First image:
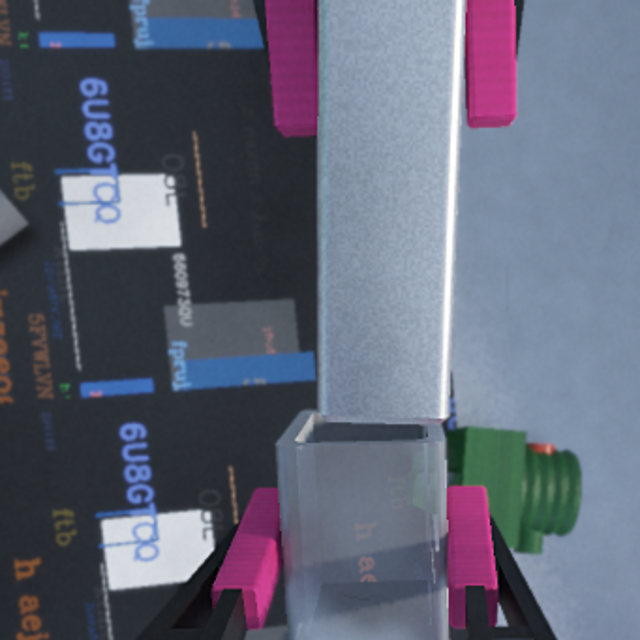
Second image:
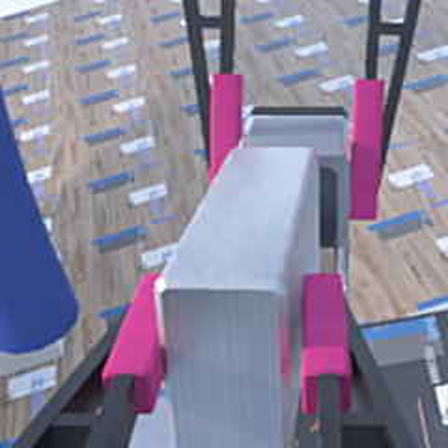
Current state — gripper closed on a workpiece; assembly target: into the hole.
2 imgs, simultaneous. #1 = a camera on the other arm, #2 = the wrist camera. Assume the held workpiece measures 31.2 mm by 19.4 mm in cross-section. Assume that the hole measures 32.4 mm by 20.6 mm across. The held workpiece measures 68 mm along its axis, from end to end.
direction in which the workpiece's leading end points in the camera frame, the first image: [-0.03, 0.97, 0.26]
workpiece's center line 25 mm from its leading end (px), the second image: (261, 259)
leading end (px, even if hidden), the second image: (276, 214)
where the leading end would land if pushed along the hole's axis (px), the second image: (277, 208)
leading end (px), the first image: (383, 409)
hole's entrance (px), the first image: (365, 424)
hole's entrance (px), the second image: (292, 235)
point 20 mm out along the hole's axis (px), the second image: (288, 271)
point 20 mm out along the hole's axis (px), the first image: (360, 303)
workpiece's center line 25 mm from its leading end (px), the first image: (387, 248)
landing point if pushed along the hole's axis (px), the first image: (384, 430)
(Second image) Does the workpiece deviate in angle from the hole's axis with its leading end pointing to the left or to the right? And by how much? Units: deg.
3.2 degrees right
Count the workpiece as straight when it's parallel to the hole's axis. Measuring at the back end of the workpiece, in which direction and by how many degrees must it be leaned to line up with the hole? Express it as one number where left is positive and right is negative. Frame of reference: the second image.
-3.2°
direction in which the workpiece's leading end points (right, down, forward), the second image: [0.09, -0.42, 0.90]
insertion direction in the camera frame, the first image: [0.02, 0.97, 0.26]
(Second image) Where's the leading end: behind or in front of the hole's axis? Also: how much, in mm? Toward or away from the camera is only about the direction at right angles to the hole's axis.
6 mm in front
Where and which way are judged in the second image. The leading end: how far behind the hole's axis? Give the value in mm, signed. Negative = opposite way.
-6
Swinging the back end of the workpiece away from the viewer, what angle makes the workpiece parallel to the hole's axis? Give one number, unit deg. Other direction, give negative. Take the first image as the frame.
+0.3
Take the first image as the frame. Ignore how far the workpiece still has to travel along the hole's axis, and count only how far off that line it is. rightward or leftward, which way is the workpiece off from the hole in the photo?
rightward
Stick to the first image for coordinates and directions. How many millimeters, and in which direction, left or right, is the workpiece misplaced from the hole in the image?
3 mm, right
